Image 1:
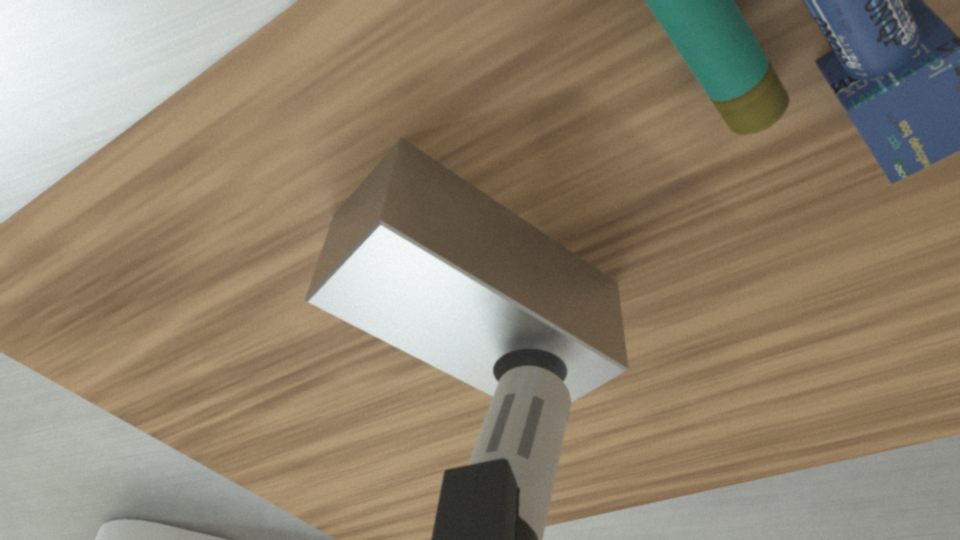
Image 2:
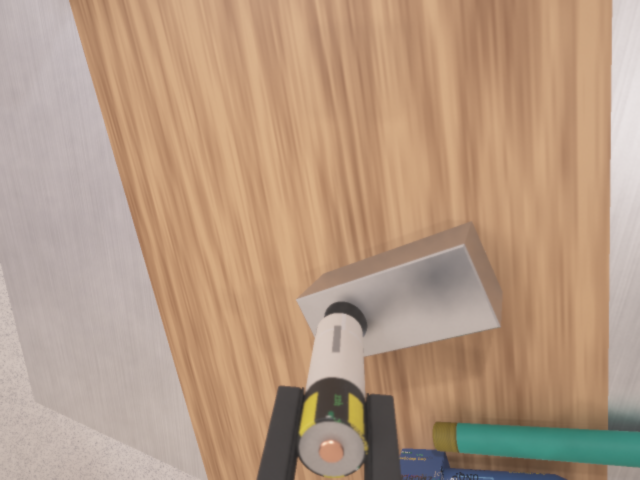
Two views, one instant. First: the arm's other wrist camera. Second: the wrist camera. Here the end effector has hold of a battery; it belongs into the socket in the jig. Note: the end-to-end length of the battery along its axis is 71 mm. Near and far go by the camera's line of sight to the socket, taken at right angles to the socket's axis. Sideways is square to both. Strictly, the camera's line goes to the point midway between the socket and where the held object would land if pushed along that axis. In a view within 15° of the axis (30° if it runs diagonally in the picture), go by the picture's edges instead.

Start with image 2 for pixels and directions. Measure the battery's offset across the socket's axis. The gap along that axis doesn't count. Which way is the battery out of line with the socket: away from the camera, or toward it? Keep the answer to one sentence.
It is out of line away from the camera.
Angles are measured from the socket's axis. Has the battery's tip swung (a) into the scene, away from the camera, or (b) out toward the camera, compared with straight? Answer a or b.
a
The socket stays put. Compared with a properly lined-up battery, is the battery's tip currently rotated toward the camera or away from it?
The tip is rotated 13° away from the camera.
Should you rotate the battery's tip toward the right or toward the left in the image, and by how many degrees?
Toward the right, 15°
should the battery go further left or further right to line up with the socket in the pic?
further left
